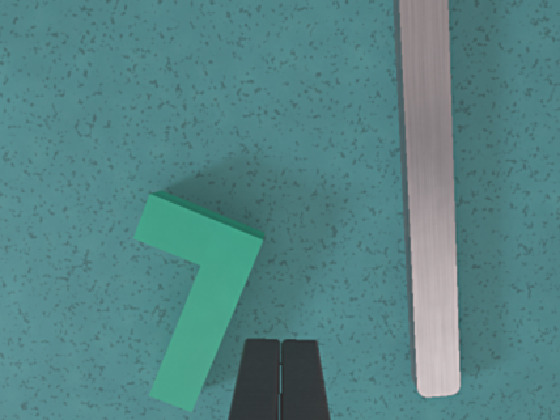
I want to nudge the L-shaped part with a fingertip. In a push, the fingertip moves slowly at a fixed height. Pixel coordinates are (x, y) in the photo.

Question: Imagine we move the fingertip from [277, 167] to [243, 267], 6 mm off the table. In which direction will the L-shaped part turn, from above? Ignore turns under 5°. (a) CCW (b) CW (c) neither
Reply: b
